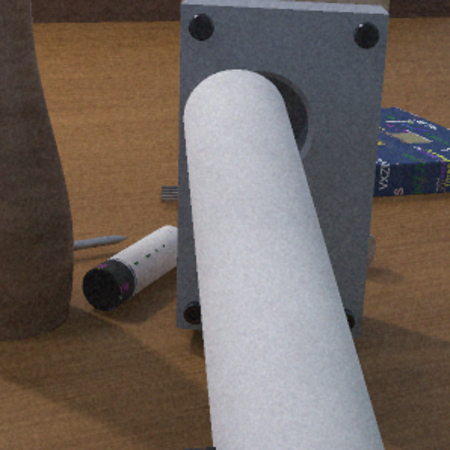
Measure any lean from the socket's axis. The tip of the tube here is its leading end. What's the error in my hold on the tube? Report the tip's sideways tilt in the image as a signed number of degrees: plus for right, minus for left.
-7°

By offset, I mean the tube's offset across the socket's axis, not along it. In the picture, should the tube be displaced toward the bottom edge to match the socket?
Yes

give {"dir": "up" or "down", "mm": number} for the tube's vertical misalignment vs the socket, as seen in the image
{"dir": "up", "mm": 5.1}

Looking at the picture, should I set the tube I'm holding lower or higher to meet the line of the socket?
lower

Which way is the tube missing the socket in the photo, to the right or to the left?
It's missing it to the left.

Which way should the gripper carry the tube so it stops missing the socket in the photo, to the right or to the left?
It should carry it to the right.

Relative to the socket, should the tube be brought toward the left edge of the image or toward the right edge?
It should be brought toward the right edge.

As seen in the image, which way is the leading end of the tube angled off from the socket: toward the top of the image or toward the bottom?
top

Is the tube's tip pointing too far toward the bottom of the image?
No
